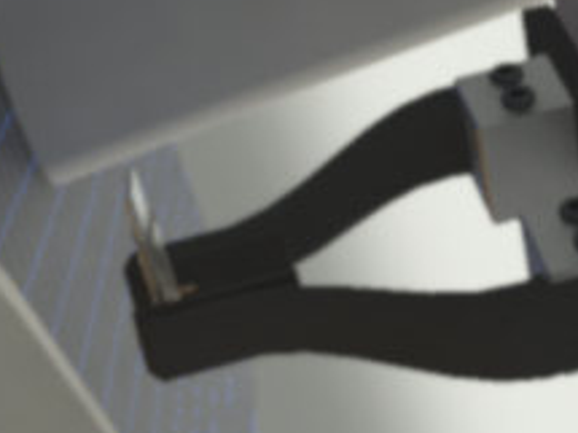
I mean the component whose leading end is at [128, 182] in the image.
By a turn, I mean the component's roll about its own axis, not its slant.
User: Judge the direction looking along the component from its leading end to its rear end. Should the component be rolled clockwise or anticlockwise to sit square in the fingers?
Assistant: Anticlockwise
